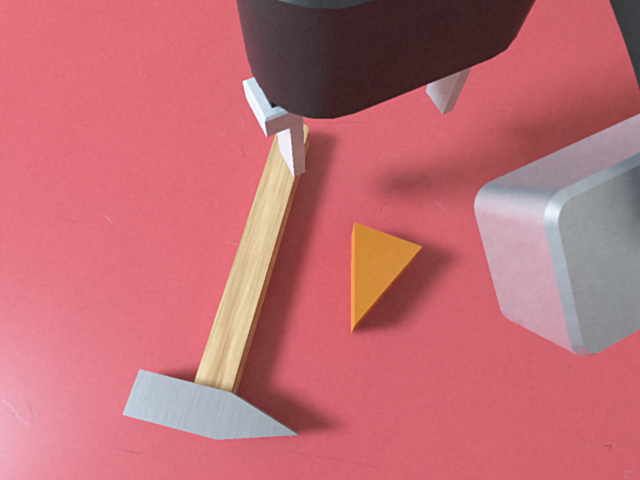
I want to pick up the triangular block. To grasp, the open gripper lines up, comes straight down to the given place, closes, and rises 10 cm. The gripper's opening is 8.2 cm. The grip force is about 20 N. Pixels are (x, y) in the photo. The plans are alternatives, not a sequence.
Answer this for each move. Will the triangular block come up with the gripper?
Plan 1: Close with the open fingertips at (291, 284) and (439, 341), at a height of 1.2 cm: Yes.
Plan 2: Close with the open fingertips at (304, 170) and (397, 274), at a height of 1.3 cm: No.
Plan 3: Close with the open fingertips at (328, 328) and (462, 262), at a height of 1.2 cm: Yes.
